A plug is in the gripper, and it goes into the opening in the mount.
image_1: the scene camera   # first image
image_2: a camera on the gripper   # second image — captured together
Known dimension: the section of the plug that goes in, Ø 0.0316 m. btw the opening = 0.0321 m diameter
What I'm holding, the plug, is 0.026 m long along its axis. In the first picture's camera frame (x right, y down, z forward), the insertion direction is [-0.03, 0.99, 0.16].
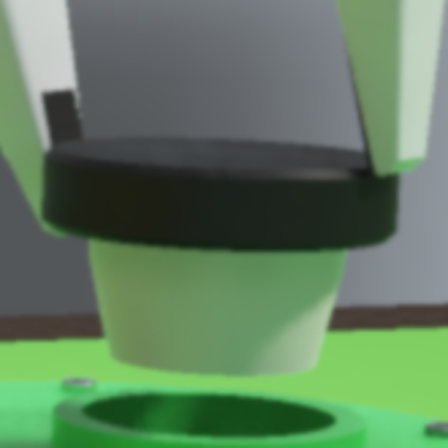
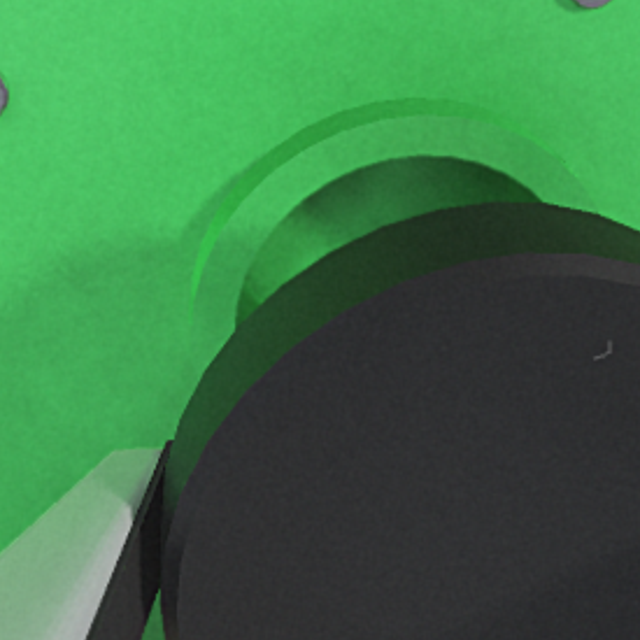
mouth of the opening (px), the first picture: (208,414)
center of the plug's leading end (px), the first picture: (211,359)
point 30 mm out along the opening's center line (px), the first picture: (218,176)
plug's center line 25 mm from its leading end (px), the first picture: (220,161)
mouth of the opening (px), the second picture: (412,317)
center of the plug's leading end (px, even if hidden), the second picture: (428,356)
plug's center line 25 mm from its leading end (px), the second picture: (504,555)
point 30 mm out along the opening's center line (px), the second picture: (497,540)
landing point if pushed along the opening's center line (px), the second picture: (412,316)
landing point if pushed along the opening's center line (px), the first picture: (209,414)
